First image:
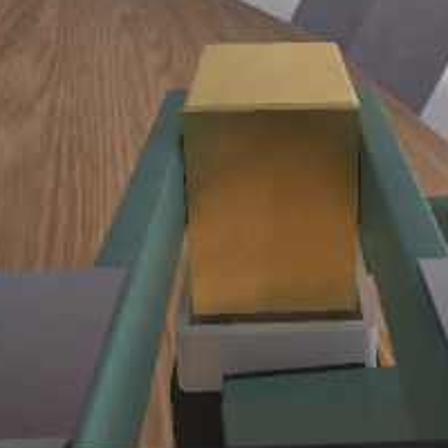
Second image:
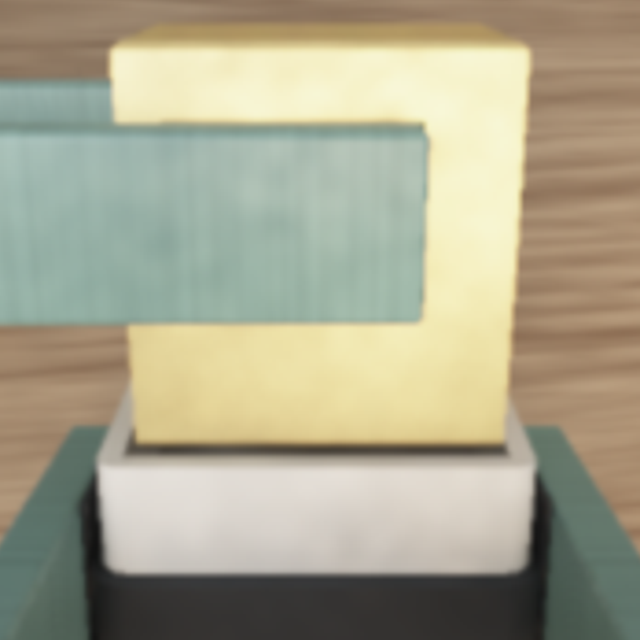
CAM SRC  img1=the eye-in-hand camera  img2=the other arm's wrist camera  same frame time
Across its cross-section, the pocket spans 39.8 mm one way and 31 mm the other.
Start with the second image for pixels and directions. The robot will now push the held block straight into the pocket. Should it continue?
Yes. It's lined up and straight, so push it straight in.
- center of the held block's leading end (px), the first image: (273, 255)
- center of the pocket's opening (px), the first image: (274, 257)
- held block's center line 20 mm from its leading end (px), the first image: (272, 166)
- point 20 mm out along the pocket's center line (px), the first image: (273, 168)
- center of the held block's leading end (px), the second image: (319, 396)
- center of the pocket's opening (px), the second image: (316, 400)
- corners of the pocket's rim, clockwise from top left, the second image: (161, 354), (471, 354), (511, 457), (121, 457)
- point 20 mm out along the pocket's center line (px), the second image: (316, 228)
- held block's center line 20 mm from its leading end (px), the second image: (319, 225)
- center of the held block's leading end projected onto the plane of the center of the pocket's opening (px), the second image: (319, 399)
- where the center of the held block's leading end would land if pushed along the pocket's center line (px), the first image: (273, 256)
